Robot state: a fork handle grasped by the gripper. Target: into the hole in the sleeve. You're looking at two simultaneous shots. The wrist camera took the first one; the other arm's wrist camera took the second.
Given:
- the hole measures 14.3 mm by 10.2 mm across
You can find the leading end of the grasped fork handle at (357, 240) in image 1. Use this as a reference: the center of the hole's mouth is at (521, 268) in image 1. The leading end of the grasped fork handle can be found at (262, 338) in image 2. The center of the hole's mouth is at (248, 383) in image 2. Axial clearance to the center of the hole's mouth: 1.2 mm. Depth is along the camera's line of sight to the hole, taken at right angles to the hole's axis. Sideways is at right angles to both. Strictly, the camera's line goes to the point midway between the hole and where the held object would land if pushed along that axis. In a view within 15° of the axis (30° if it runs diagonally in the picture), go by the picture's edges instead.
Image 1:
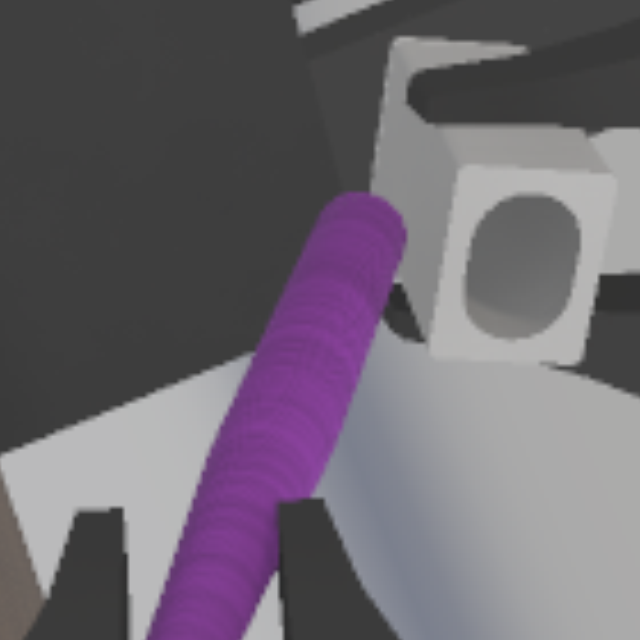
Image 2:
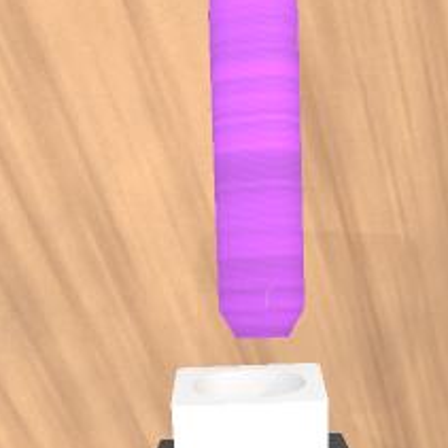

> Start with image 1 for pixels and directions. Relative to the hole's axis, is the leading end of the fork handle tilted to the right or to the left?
Right

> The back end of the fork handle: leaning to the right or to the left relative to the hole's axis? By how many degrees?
Left, 13.9°

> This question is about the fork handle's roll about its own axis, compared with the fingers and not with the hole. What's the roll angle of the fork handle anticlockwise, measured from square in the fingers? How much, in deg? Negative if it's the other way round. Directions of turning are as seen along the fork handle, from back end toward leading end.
-25.3

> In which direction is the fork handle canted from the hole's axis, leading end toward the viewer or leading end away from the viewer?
Away

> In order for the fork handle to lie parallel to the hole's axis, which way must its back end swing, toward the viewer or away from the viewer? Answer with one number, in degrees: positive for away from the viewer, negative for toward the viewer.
9.1

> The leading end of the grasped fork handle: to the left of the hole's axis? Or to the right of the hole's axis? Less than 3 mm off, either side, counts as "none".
Left

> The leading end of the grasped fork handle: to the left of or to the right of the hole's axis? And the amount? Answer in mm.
Left, 12.3 mm

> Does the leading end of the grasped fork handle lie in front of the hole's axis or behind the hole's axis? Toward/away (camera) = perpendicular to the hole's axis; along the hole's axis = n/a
In front

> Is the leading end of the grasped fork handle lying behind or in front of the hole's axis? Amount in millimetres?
In front, 10.0 mm

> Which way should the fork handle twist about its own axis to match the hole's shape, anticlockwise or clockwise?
Anticlockwise

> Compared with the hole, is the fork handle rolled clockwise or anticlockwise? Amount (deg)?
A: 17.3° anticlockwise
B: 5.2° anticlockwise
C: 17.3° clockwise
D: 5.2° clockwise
C
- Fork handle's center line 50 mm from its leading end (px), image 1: (254, 491)
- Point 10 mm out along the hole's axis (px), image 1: (545, 313)
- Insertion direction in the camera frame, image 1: [-0.08, -0.52, 0.85]
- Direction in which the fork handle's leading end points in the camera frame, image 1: [0.20, -0.48, 0.85]
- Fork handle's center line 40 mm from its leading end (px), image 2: (253, 38)
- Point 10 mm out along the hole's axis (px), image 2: (245, 305)
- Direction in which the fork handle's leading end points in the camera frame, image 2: [0.03, 0.99, 0.13]
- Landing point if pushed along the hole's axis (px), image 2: (262, 346)
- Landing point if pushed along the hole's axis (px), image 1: (355, 235)

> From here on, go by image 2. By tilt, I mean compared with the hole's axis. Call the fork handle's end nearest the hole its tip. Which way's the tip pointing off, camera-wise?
Toward the camera.

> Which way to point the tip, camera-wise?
Away from the camera.

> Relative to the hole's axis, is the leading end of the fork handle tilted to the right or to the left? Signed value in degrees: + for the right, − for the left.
-0.3

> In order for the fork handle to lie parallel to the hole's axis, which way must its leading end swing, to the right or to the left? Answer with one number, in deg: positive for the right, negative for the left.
0.3
